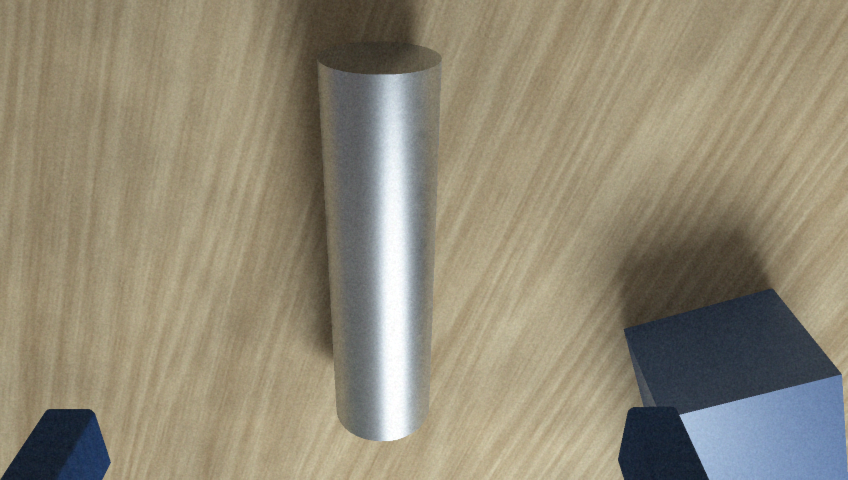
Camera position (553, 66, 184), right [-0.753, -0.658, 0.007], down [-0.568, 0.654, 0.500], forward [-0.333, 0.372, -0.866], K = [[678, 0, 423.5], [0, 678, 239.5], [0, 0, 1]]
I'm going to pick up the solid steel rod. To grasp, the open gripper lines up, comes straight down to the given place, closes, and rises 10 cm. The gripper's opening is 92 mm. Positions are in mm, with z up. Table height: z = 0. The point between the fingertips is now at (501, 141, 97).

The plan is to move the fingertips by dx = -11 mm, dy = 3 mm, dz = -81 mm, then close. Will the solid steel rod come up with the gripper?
Yes
